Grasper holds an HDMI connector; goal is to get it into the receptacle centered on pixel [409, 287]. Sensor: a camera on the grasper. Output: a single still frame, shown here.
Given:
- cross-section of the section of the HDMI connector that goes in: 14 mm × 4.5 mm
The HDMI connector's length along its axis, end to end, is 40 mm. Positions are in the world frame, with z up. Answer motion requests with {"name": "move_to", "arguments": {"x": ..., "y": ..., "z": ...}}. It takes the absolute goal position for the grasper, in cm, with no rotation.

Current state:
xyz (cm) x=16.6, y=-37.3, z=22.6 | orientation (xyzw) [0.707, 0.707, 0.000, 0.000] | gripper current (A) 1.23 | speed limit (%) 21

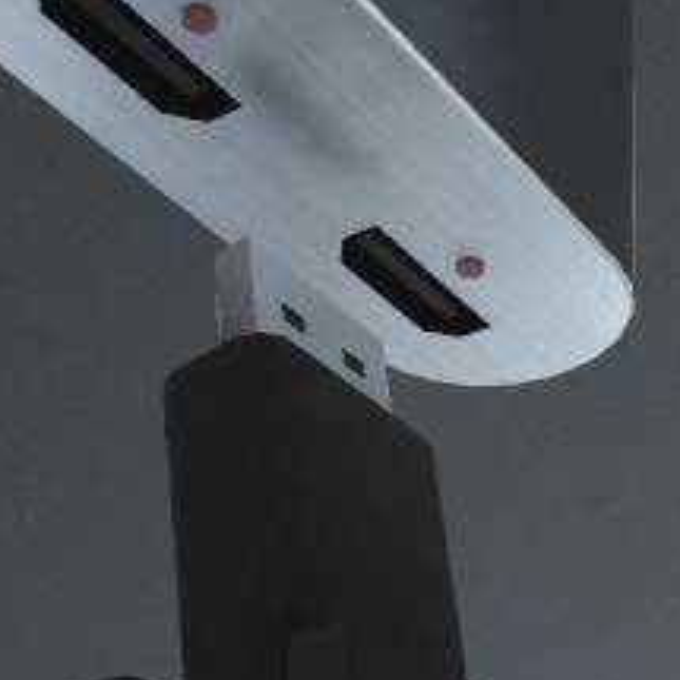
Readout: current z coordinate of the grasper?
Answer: 22.6 cm

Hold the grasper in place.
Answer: {"name": "move_to", "arguments": {"x": 16.6, "y": -37.3, "z": 22.6}}
